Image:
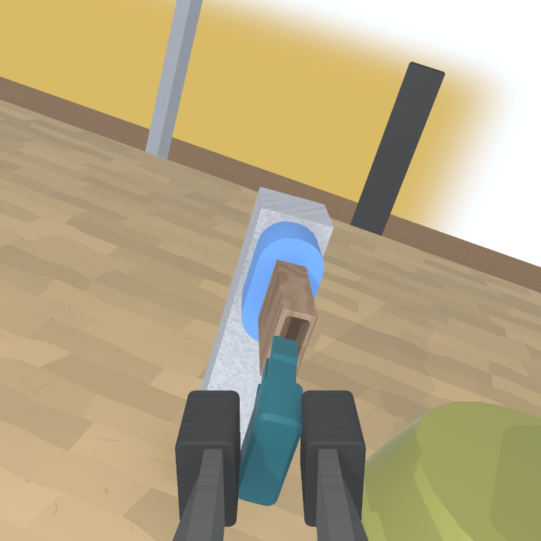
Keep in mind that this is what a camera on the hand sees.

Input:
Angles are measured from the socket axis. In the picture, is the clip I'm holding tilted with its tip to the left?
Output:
No
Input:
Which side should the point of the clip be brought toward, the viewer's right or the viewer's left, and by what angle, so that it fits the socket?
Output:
The viewer's left, 6°
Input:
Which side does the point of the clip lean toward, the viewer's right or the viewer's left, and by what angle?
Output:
The viewer's right, 6°
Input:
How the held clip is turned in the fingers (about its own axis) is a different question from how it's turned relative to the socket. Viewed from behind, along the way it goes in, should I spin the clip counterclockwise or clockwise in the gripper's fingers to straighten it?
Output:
counterclockwise
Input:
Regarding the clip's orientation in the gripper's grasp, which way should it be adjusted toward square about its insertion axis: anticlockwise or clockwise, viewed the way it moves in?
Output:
Anticlockwise
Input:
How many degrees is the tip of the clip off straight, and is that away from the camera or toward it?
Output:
3°, away from the camera
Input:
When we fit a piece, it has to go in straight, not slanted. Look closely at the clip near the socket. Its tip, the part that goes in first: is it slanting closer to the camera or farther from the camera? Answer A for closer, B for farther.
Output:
B
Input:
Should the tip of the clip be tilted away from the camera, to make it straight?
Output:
No
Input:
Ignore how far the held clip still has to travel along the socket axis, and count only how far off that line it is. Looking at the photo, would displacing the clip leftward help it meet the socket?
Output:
No
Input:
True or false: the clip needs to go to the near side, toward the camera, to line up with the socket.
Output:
False
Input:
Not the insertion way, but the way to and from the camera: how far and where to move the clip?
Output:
1.9 mm farther from the camera
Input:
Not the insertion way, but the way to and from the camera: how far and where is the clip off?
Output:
1.9 mm too close to the camera
